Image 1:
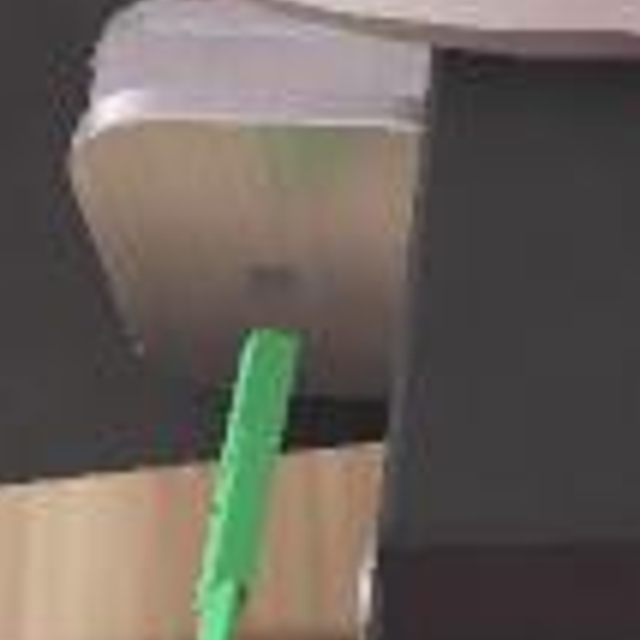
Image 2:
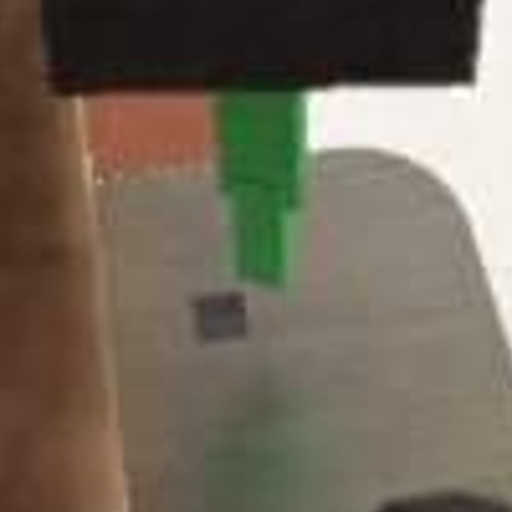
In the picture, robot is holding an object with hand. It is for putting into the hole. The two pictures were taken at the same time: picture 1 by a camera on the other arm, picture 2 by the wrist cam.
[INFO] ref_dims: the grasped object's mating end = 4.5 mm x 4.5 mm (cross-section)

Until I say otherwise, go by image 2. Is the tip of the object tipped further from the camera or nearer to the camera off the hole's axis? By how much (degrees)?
0°
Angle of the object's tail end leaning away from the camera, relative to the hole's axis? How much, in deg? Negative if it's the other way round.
0
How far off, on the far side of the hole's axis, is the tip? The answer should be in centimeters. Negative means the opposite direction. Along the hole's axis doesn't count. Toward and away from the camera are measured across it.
-0.15
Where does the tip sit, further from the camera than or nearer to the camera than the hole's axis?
nearer
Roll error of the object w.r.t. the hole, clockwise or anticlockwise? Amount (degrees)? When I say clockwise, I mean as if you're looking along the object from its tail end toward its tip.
Can't tell exactly from this view: probably between 30° clockwise and 1° clockwise. I'd look again from closer, or from another side.
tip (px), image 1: (271, 343)
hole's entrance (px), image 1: (275, 280)
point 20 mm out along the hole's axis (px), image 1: (244, 441)
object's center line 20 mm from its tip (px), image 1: (239, 515)
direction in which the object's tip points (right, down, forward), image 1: [0.08, -0.82, 0.57]
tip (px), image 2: (266, 265)
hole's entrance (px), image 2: (220, 317)
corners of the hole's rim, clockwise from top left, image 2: (191, 298), (242, 291), (250, 336), (198, 344)
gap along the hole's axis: 1.08 cm
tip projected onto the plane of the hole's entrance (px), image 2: (268, 329)
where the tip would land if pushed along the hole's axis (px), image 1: (288, 257)
